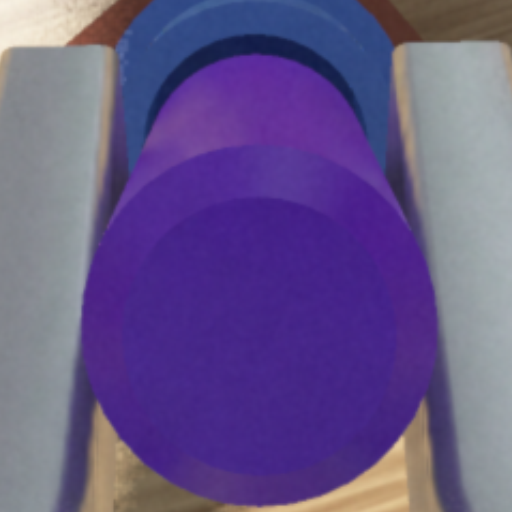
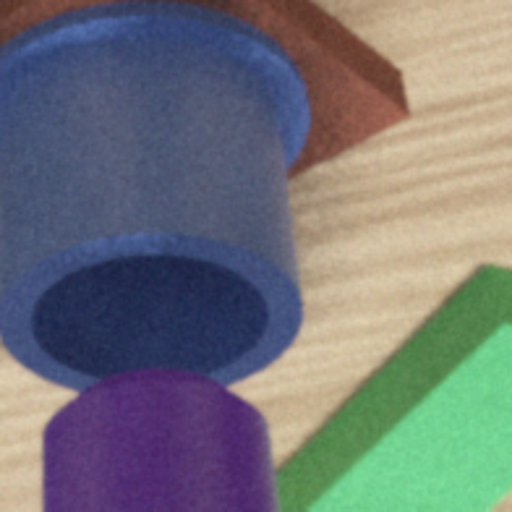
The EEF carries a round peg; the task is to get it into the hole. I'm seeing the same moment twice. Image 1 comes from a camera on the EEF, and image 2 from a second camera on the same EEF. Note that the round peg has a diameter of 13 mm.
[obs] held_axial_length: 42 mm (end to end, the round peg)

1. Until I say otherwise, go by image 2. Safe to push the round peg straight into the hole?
Yes. It's lined up and straight, so guide it straight in.
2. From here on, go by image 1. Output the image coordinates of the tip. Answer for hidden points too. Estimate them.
(256, 162)
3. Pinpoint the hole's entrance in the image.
(255, 146)
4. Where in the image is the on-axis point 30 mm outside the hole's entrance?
(256, 235)
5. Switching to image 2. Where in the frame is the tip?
(153, 413)
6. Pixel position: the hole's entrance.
(149, 322)
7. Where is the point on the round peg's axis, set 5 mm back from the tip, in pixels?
(158, 495)
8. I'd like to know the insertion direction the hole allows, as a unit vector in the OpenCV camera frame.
[0.01, -0.70, 0.71]
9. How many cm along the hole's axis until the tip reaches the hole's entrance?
0.61 cm
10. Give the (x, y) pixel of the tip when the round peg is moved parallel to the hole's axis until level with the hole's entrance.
(148, 321)
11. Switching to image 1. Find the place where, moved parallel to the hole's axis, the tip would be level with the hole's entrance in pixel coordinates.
(256, 148)
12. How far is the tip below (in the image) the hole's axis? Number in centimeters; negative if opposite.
+0.01
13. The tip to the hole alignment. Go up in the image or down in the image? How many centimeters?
up, 0.01 cm
